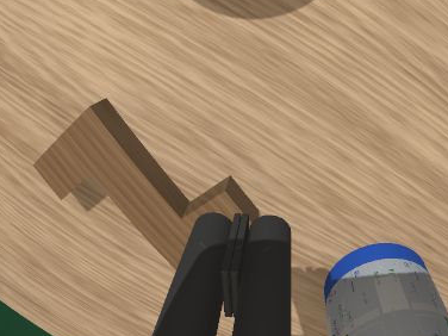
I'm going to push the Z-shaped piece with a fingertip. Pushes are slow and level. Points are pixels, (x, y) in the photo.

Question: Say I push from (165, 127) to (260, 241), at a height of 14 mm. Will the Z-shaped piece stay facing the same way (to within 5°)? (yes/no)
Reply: no
